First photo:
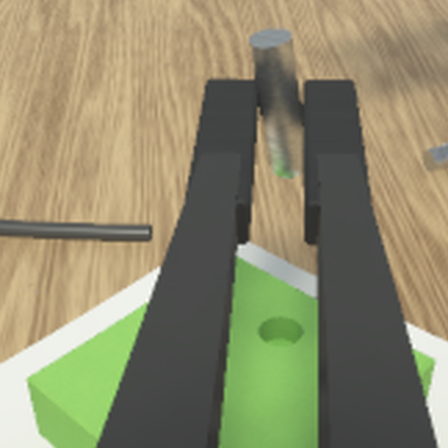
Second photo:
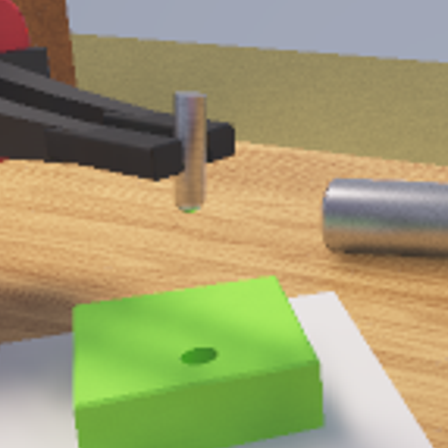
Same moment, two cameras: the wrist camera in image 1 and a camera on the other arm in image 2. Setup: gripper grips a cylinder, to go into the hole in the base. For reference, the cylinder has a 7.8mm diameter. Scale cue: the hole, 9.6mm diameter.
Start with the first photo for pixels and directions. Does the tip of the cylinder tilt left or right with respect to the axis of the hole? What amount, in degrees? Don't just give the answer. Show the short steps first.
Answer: Tip at (290,174)
20 mm back along its center line: (277,86)
If it were straight, that would be at (292,85)
The difference has a component of 14.9 px left
At about 5.47 px/mm, that's 14.9 / 5.47 = 2.7 mm
Its top leans asin(2.7 / 20) = 8° that way, so its tip points right
=> right, 8 degrees
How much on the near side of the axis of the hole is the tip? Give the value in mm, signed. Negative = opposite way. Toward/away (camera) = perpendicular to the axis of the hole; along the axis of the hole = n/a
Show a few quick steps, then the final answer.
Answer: The first photo: tip at (290,174), hole at (280,331)
The second photo: tip at (189,212), hole at (199,355)
Let g be the gap along the axis, d the offset away from the first photo's camera, and s the offset to the right in the first photo
s ≈ 0.7 mm
In the first photo it looks 30.7 mm out along the axis: 0.71 g + 0.71 d = 30.7
In the second photo it looks 36.0 mm out along the axis: 0.89 g - 0.34 d - 0.31 s = 36.0
Solving: g = 41.4 mm, d = 1.8 mm
=> -1.8
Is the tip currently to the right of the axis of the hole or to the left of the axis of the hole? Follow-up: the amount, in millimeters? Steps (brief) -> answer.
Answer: Tip at (290,174), hole at (280,331)
Gap along the axis ≈ 41.5 mm
Pushed straight in, it lands at (284,325)
Its miss has a component of 3.3 px right
Scale that way ≈ 4.57 px/mm
Offset = 3.3 / 4.57 = 0.7 mm
=> right, 0.7 mm
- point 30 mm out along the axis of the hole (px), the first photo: (284,226)
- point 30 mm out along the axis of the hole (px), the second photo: (189,252)
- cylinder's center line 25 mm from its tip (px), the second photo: (190,114)
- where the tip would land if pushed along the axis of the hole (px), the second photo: (202,358)
